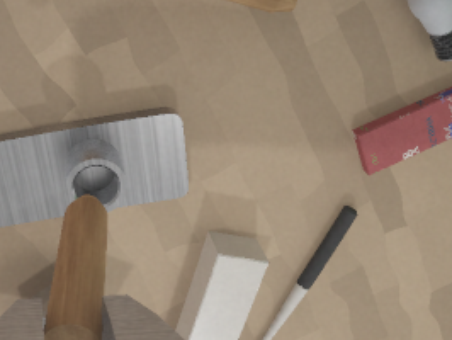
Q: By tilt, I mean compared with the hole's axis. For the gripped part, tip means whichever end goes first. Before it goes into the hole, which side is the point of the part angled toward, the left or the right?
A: It's angled toward the right.

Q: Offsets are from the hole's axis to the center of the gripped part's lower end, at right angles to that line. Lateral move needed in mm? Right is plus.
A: 3.5 mm

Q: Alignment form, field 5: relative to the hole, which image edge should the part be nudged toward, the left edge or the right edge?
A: Right edge

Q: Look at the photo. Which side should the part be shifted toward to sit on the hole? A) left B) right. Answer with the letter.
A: B

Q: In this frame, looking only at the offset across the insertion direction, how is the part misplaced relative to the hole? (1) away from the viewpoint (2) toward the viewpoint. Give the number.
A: 2

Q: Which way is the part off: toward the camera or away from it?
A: Toward the camera, 5.4 mm.
